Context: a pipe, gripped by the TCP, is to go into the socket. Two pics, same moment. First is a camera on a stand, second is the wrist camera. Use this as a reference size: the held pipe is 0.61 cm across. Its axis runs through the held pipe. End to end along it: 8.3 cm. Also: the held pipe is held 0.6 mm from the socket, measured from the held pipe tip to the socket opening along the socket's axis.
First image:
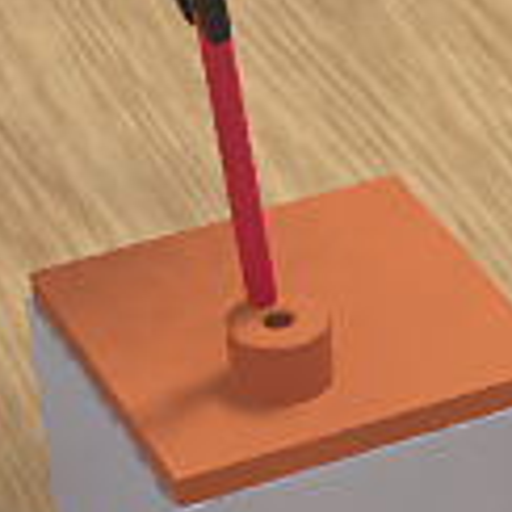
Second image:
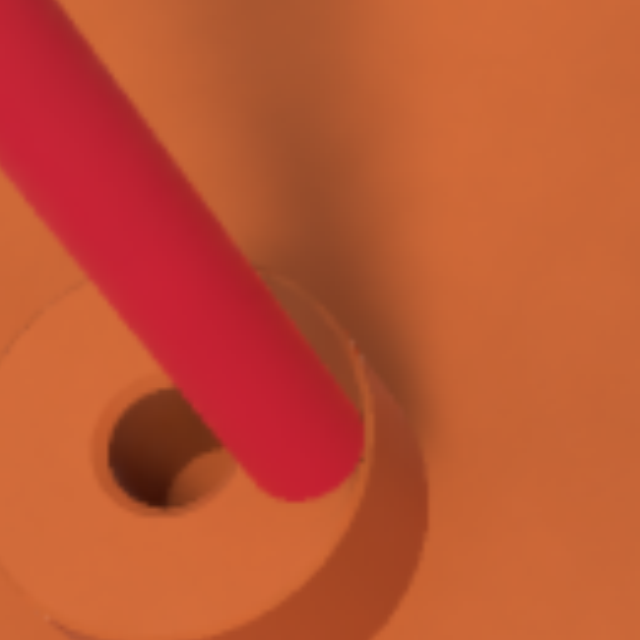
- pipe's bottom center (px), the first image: (262, 298)
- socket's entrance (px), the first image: (277, 318)
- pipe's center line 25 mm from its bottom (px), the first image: (244, 199)
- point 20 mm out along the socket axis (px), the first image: (270, 230)
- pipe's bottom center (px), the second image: (304, 444)
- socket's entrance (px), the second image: (167, 443)
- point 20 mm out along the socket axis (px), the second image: (54, 321)
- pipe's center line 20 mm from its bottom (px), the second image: (174, 275)
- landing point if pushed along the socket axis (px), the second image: (307, 448)
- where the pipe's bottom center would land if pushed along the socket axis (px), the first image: (262, 300)
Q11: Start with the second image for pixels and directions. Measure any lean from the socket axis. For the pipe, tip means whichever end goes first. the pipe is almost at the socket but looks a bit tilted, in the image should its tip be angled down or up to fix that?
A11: its tip should be angled up.
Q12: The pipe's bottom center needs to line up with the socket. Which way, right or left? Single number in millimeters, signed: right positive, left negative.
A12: -7.0
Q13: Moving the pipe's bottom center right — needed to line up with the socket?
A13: no
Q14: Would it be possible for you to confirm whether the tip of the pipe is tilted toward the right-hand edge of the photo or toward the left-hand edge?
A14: It is tilted toward the right-hand edge.
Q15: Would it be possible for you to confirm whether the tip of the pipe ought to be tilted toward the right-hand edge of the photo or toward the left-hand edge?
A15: It ought to be tilted toward the left-hand edge.
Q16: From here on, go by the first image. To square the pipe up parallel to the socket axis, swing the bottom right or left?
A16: left
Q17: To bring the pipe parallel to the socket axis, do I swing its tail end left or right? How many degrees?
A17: right, 4°
